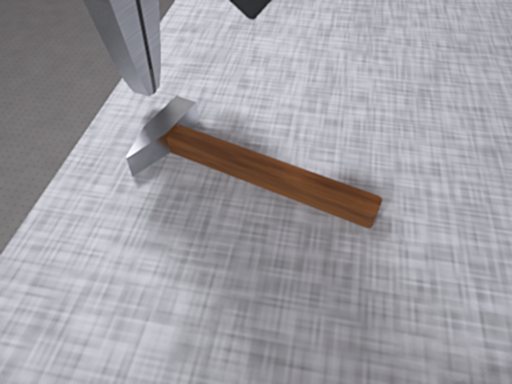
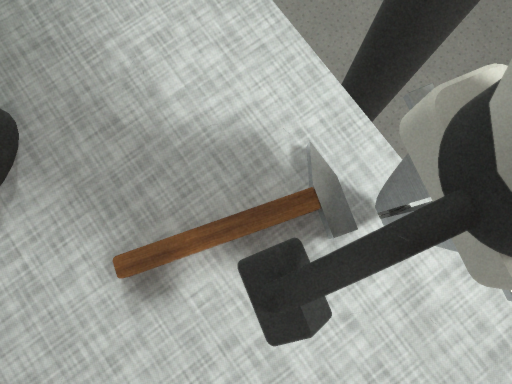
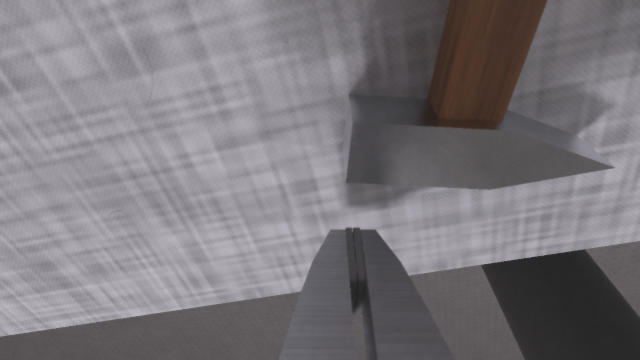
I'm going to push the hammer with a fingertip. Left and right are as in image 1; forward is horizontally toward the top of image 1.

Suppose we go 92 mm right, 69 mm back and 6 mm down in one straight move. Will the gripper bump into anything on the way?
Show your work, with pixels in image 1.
Path of the gripper's tip: (146, 91) to (254, 151)
Height above the table: 19 mm to 13 mm
After 19 mm, a finger hits the hammer at (166, 105).
Answer: Yes
